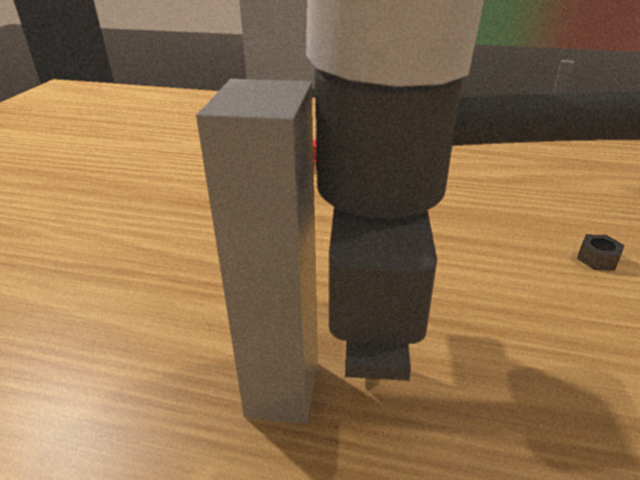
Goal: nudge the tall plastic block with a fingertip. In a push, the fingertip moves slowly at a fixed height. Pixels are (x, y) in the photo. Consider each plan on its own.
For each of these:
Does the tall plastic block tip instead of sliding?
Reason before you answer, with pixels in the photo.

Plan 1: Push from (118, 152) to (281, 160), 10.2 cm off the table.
Center of mass: (273, 272)
The push is 10.2 cm up, and the edge of the base is 1.2 cm past the center of mass.
Tipping takes table friction over about 0.1, and most tables have more.
Answer: Yes

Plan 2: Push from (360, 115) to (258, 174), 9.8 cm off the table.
Center of mass: (273, 272)
The push is 9.8 cm up, and the edge of the base is 1.8 cm past the center of mass.
Tipping takes table friction over about 0.2, and most tables have more.
Answer: Yes
